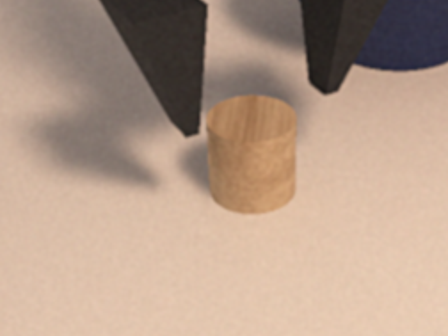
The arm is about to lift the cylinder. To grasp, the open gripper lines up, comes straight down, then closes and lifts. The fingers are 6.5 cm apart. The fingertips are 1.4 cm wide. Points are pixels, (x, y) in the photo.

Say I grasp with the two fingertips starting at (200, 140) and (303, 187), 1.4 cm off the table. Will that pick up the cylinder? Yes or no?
Yes
